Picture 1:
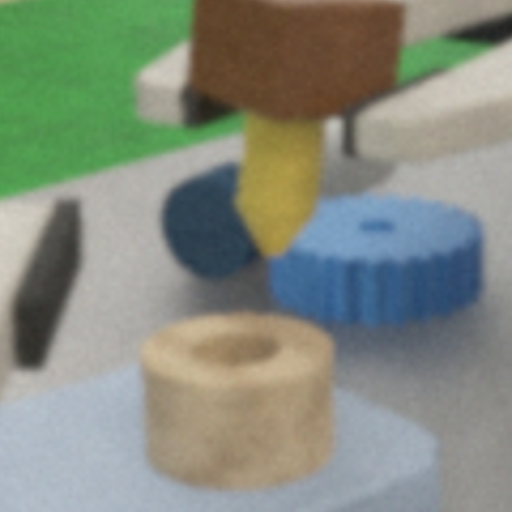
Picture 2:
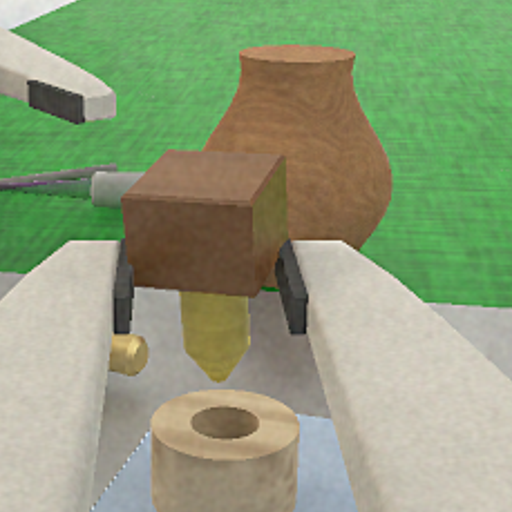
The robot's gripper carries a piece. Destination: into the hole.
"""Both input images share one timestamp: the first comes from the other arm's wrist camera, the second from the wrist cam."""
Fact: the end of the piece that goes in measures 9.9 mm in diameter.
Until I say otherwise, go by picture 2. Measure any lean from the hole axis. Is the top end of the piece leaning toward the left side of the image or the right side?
Left side
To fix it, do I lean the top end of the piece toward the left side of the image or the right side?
Right side
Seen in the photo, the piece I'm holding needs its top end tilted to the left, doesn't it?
No
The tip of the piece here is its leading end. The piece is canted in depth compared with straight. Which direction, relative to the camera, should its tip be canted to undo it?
Toward the camera
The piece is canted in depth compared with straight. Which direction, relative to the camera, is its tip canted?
Away from the camera
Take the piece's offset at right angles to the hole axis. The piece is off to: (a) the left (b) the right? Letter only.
a
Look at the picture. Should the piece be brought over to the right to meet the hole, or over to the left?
right
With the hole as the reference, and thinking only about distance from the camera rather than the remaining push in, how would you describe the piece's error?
Closer to the camera than the target
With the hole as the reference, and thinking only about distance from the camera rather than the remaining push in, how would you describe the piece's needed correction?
Further from the camera
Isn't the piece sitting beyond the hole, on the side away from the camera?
No
